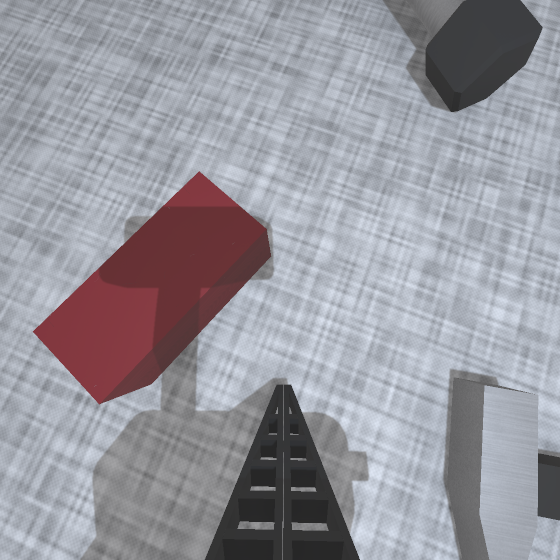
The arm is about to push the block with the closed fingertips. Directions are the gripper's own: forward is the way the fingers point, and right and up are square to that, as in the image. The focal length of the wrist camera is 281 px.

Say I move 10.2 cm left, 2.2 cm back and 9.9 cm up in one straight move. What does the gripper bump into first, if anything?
The block
